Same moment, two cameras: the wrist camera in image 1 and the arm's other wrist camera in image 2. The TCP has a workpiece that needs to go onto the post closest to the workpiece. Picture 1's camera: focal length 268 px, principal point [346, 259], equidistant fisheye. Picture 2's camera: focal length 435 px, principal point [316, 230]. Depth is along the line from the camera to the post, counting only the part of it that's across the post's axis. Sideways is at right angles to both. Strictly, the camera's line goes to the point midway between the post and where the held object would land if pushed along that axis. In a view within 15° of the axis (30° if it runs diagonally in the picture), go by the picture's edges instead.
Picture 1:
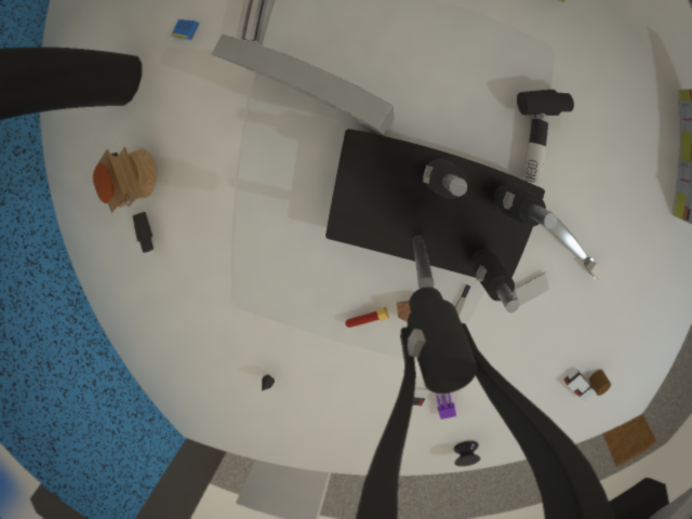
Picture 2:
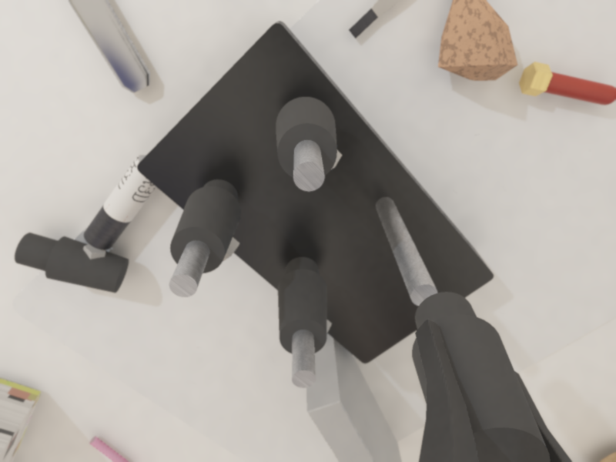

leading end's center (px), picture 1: [425, 301]
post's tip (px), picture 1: [426, 284]
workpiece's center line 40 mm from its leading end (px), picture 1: [446, 362]
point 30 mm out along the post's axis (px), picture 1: [431, 319]
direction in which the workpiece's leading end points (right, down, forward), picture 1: [0.06, -0.39, 0.92]
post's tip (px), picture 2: [424, 295]
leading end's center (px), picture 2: [443, 316]
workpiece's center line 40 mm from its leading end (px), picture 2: [486, 434]
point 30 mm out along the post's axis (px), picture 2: [456, 368]
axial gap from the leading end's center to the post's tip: 12 mm
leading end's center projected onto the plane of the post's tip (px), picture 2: [432, 291]
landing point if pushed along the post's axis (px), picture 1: [423, 288]

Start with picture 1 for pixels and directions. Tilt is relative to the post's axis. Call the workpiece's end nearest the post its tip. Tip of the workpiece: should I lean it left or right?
Right.

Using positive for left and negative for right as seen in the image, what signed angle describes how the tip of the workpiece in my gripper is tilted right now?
7°

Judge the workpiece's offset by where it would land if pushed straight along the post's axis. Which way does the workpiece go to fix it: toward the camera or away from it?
Toward the camera, 2 mm.

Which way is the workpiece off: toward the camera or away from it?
Away from the camera, 2 mm.

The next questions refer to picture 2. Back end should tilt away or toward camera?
away
